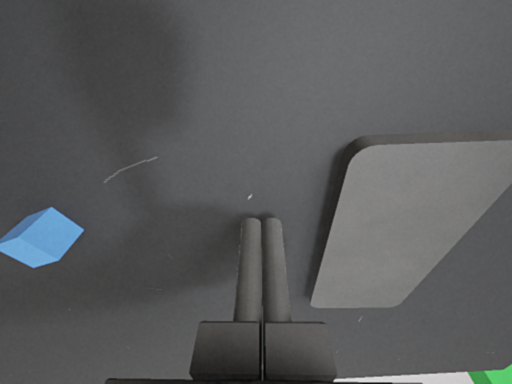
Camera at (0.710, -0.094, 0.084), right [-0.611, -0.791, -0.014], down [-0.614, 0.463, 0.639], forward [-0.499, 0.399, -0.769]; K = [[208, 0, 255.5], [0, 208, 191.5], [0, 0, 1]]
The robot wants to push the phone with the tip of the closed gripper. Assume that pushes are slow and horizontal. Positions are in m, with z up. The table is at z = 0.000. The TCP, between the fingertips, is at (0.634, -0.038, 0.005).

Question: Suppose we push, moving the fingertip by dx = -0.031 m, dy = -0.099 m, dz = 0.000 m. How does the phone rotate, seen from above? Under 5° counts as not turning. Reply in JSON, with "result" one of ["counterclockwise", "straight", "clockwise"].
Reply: {"result": "clockwise"}
